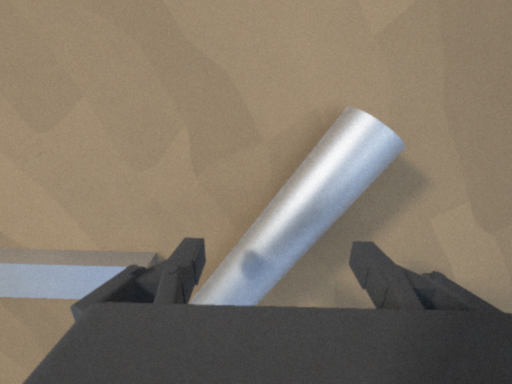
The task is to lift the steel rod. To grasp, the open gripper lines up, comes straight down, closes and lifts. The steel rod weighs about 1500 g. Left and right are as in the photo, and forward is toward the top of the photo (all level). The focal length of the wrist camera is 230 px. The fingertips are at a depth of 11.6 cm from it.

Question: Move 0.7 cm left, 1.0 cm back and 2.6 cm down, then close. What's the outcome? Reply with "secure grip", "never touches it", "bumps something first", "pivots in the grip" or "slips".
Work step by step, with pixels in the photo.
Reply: Open fingertips: (204, 238) and (320, 241)
Their height above the table: 2.6 cm
Way in: a finger hits the steel rod at (323, 233).
Answer: bumps something first

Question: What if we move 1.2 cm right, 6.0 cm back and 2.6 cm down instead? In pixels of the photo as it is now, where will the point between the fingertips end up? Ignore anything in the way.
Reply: (288, 302)

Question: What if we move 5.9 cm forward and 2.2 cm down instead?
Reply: (278, 126)
